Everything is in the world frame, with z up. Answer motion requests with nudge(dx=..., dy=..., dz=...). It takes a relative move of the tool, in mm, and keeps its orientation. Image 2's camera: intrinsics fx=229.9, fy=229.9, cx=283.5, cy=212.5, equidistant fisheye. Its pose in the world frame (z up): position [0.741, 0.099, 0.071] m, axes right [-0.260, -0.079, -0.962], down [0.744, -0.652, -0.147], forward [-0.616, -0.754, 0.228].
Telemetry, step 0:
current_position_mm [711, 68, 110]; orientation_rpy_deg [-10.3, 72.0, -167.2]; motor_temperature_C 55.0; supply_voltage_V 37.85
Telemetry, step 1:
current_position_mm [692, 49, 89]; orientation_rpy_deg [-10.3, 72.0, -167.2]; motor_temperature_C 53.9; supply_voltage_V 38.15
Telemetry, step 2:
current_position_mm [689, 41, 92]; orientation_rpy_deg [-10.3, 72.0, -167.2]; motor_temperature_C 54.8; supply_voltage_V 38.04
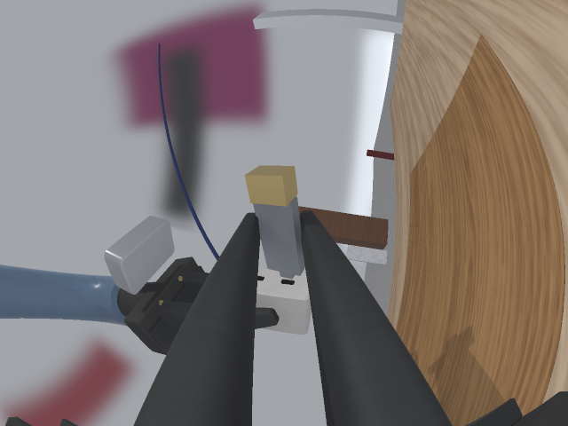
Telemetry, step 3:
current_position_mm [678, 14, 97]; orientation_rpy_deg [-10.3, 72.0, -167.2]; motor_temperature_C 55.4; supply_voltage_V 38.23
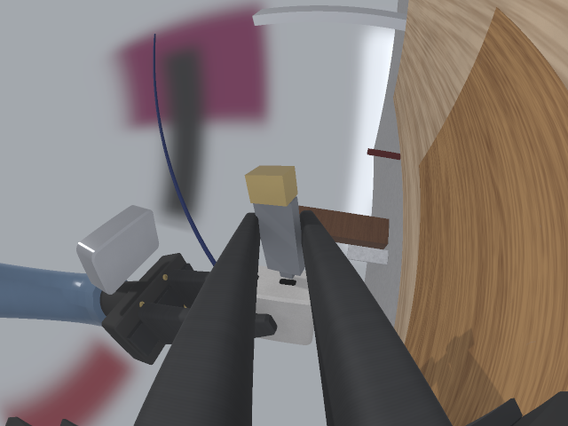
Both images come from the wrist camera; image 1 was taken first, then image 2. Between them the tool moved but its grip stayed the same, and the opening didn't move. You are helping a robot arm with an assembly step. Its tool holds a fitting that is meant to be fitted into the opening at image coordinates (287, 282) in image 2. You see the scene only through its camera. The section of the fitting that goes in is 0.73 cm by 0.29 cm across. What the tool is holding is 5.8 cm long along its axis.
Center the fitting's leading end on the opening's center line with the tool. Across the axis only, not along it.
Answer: nudge(dx=0, dy=0, dz=0)
